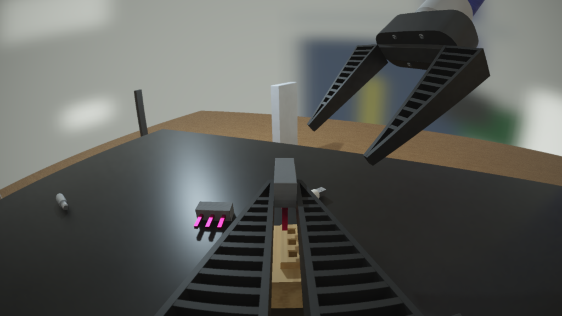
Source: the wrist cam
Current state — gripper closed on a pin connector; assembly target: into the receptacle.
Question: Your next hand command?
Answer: Shift the pin connector 5 mm right and 12 mm towards the camera. Then slide it straight in.
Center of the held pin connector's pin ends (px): (284, 218)
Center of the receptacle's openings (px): (292, 241)
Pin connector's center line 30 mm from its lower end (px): (284, 180)
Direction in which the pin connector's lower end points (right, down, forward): [0.00, 0.92, 0.38]
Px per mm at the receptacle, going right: 1.5
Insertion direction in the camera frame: [0.02, 0.93, 0.37]
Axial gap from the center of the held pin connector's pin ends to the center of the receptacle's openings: 12 mm
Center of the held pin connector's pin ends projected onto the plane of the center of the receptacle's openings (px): (284, 231)
